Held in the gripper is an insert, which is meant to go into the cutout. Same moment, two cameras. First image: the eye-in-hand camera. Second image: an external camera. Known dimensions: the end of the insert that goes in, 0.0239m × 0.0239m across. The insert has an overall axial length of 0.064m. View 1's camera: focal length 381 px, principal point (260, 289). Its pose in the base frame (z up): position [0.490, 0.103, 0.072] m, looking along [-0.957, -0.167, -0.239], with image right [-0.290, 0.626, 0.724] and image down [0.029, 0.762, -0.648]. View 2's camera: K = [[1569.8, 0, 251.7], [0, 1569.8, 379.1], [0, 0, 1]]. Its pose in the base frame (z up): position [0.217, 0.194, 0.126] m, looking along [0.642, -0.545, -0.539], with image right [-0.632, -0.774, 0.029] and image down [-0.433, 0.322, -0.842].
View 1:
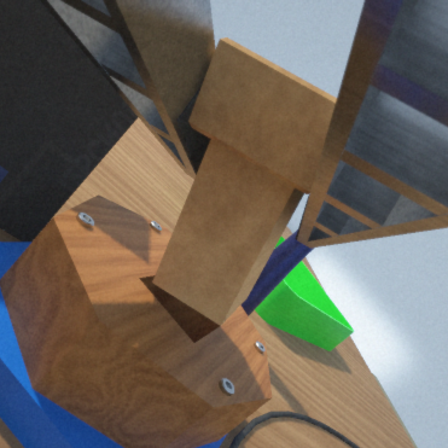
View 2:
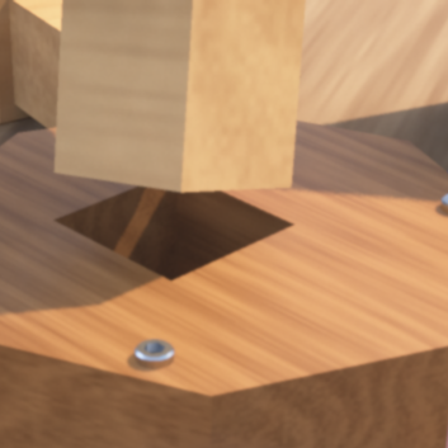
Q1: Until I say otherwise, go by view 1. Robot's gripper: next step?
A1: Swing the insert's rear end 18 degrees down in the image and 10 degrees farther from the camera, pivoting on its leading end. Twist it 4 degrees clockwise, as seen from its rear end. Shift the insert 1.2 mm up in the image and 0.8 mm closer to the camera. Then guide it straight in.
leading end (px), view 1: (203, 291)
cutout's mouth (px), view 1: (184, 303)
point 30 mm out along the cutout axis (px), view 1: (251, 240)
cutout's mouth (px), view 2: (174, 222)
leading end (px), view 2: (173, 180)
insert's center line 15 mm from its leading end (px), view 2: (180, 72)
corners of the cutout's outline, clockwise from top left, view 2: (52, 220), (177, 170), (295, 224), (171, 281)
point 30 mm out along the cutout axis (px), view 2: (174, 23)
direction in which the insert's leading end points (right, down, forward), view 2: [-0.07, 0.97, 0.21]
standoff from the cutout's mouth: 7.4 mm
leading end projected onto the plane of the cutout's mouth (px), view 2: (173, 226)
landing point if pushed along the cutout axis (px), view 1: (187, 305)

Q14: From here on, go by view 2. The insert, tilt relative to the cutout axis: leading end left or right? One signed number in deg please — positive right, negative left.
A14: -3

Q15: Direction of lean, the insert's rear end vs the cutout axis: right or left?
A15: right
